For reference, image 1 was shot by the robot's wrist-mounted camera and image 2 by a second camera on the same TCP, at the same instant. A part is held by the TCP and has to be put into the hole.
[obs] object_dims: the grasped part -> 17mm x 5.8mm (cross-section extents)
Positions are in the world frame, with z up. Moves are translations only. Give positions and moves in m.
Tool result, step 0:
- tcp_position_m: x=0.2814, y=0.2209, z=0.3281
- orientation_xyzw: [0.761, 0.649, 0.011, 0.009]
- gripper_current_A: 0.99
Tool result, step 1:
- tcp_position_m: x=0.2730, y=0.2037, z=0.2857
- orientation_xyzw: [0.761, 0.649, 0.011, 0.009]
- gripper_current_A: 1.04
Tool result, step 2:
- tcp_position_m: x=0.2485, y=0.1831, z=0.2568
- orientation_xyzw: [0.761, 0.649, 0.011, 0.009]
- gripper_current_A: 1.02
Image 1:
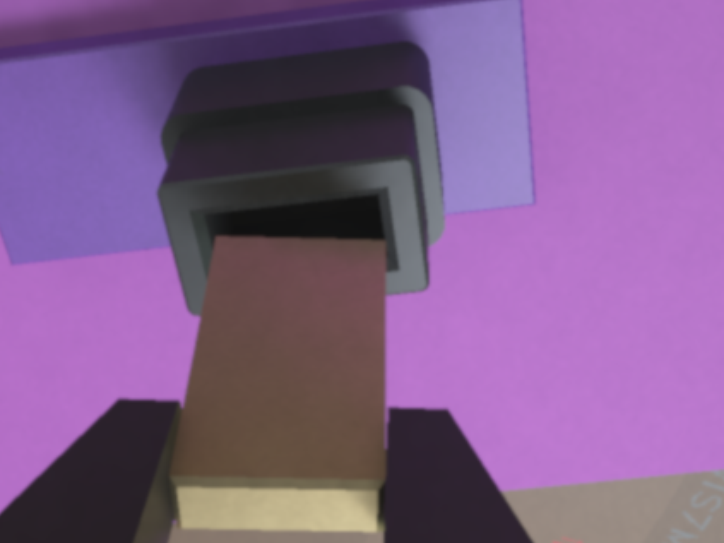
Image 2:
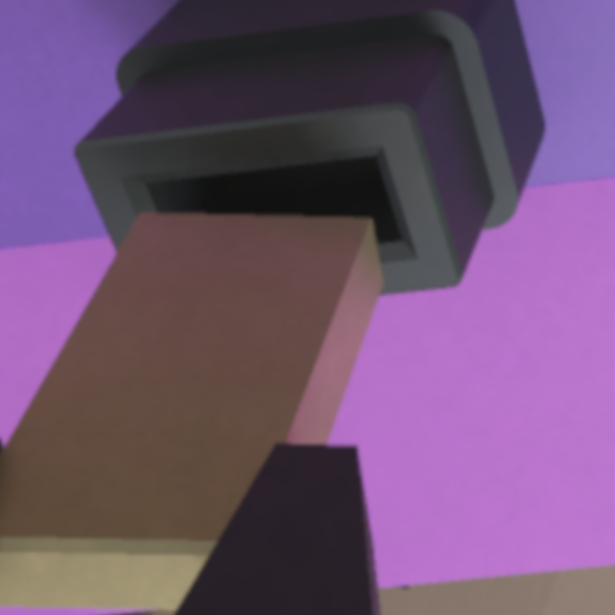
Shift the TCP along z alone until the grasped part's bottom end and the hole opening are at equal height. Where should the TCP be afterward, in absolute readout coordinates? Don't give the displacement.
x=0.2485, y=0.1831, z=0.2521

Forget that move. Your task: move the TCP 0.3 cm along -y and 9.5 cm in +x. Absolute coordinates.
x=0.3435, y=0.1801, z=0.2568

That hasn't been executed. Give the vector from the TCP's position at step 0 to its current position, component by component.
x=-0.0329, y=-0.0378, z=-0.0713
